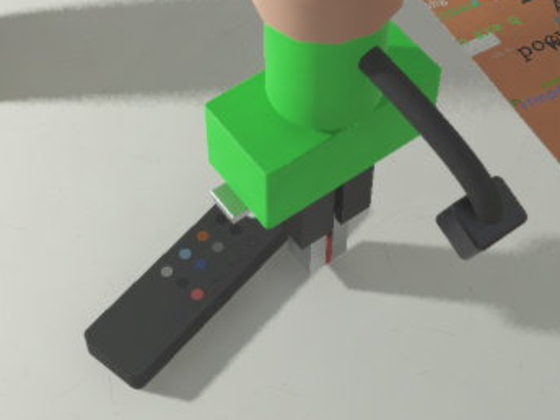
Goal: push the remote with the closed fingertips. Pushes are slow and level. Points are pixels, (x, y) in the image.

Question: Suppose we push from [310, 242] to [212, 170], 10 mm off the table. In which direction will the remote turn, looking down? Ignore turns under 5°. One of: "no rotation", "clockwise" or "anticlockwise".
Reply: anticlockwise
